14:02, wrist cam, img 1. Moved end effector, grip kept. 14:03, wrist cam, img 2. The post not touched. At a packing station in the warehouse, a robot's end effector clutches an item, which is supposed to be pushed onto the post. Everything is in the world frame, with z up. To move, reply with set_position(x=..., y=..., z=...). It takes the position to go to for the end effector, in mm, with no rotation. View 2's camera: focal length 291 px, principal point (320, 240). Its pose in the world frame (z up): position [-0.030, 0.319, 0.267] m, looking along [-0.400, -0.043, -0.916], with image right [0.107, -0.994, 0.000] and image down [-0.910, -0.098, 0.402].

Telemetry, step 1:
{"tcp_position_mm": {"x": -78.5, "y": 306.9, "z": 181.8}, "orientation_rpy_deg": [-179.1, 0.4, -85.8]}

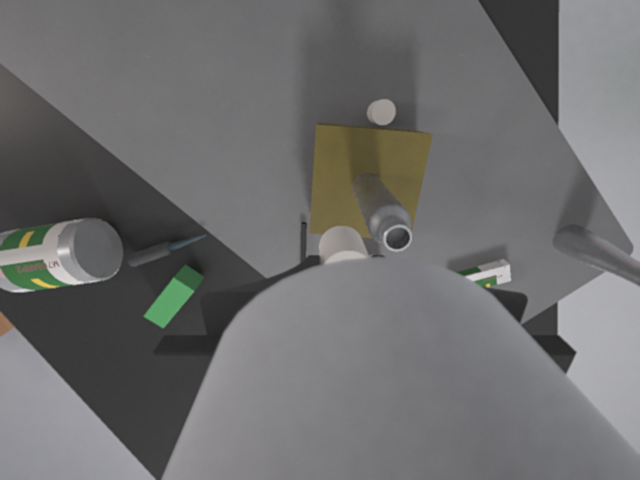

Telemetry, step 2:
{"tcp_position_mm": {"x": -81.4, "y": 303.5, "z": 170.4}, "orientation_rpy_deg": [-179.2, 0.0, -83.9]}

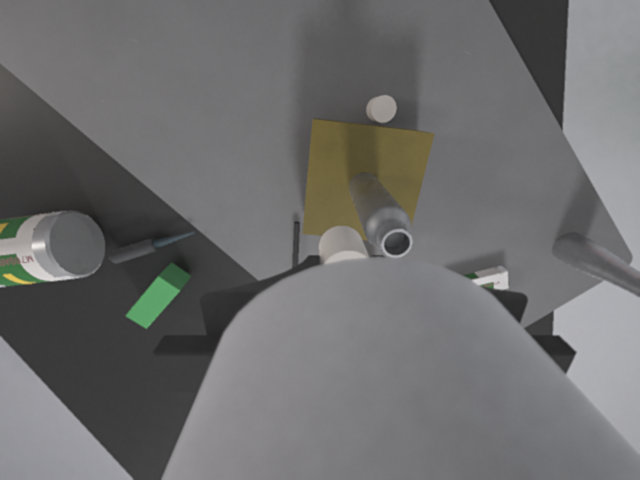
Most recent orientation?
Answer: [-179.2, 0.0, -83.9]
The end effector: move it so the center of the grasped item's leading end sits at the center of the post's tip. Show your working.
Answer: Now at {"x": -81.4, "y": 303.5, "z": 170.4}
Move by {"x": 2.0, "y": -25.2, "z": -3.7}
x: -81.4 + 2.0 = -79.4
y: 303.5 - 25.2 = 278.3
z: 170.4 - 3.7 = 166.7
=> set_position(x=-79.4, y=278.3, z=166.7)
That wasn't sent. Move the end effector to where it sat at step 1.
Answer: set_position(x=-78.5, y=306.9, z=181.8)
